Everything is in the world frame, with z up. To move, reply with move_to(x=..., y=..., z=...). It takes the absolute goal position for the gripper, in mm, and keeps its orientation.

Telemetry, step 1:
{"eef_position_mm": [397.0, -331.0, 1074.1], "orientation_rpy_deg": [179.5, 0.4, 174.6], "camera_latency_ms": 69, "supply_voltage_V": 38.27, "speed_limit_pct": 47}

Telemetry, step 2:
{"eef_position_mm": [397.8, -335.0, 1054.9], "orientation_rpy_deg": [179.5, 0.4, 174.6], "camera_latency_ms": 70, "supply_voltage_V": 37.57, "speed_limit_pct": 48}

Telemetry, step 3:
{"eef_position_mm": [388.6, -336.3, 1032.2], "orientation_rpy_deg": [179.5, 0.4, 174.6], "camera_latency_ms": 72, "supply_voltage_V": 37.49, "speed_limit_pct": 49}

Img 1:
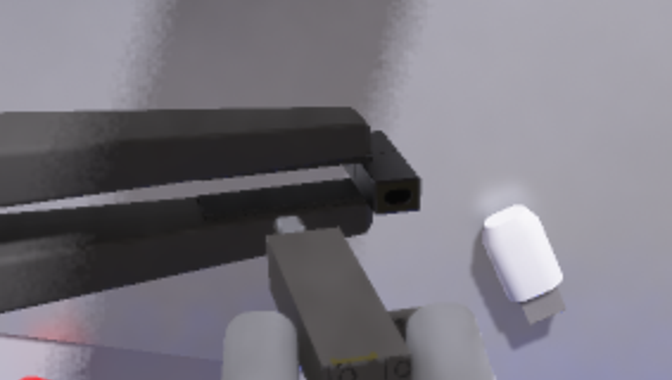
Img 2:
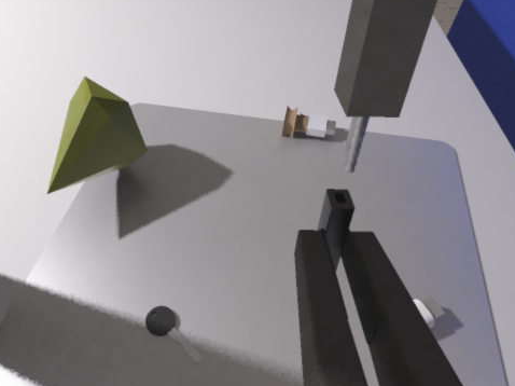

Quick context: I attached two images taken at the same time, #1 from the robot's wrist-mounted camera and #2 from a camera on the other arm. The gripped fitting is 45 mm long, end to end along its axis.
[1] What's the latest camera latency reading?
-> 72 ms
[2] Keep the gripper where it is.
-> move_to(x=388.6, y=-336.3, z=1032.2)
